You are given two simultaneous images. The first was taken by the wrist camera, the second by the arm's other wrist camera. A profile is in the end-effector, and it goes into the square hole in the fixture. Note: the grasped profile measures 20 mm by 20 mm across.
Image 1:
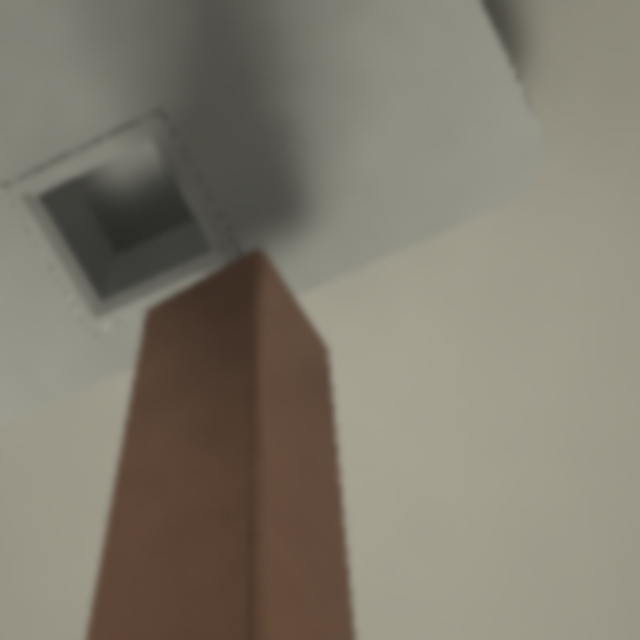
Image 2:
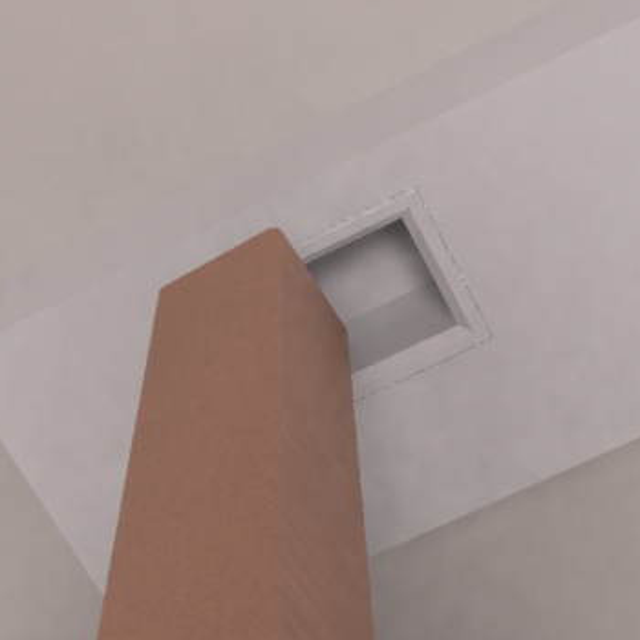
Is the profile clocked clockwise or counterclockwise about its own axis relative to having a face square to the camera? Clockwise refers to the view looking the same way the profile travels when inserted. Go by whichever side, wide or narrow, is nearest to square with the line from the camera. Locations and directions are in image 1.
Counterclockwise
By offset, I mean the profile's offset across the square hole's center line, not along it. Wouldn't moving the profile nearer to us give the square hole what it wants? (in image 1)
Yes
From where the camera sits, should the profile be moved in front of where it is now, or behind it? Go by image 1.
in front
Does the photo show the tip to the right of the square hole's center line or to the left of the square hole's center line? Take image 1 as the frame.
Right
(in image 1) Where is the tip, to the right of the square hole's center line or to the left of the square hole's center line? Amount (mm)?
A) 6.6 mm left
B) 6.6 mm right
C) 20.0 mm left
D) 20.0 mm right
D
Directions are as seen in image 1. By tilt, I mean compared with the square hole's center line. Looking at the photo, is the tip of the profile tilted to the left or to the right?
To the left.
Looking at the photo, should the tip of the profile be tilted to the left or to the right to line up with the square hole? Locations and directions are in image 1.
To the right.
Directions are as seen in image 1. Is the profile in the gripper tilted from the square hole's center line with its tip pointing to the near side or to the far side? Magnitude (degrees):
1° to the far side
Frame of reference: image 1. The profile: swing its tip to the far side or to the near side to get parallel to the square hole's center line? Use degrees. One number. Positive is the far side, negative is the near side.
-1
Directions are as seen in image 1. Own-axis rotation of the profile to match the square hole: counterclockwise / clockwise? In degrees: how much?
4° clockwise
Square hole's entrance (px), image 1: [123, 227]
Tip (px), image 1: [237, 333]
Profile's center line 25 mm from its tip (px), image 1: [233, 421]
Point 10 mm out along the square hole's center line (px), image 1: [114, 253]
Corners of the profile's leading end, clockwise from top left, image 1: [140, 311], [261, 245], [333, 355], [214, 418]
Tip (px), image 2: [253, 313]
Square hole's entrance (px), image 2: [371, 304]
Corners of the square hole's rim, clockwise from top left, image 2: [282, 279], [403, 221], [459, 329], [341, 384]
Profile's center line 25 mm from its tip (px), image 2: [249, 405]
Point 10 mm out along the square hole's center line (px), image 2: [378, 334]
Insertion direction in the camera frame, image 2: [0.00, -0.33, 0.94]
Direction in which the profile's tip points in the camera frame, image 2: [0.04, -0.35, 0.94]
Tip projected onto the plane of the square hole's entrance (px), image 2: [250, 258]
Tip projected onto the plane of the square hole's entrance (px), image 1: [244, 277]
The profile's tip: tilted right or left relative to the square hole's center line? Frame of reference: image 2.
Right
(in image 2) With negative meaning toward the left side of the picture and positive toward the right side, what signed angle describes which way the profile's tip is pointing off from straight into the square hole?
+3°
